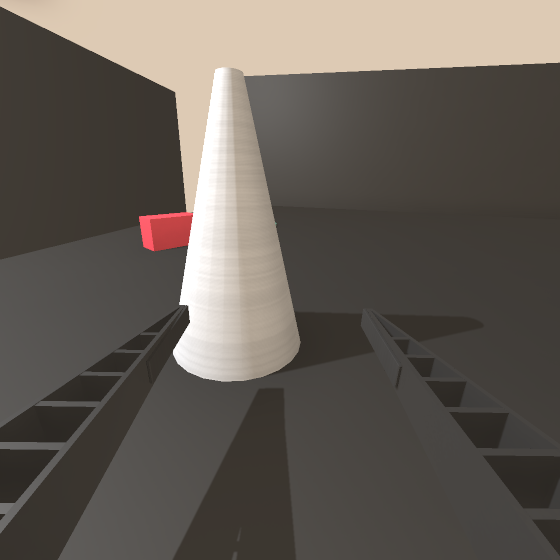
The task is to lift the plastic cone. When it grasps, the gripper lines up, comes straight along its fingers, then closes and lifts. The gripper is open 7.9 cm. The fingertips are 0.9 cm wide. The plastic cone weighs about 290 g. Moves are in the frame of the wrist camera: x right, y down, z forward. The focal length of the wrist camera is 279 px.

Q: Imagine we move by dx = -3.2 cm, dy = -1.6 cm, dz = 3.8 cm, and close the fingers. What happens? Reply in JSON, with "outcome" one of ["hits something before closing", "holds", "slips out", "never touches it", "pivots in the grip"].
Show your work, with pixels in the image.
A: Open fingertips: [156, 278] and [289, 281]
Their height above the table: 4.5 cm
Way in: clear.
The fingers overlap it by 2.5 cm from their tips.
Width at the pads: 6.1 cm
Once gripped, the pads press on it about 20° from head-on.
Weight: about 290 g
Center of mass: [236, 277]
The pads can hold that.
Answer: {"outcome": "holds"}

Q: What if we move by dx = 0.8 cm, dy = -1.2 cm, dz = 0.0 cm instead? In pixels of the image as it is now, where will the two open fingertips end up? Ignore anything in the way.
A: [206, 286] and [378, 290]

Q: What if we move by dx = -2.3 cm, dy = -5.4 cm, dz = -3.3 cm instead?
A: [91, 166] and [323, 171]
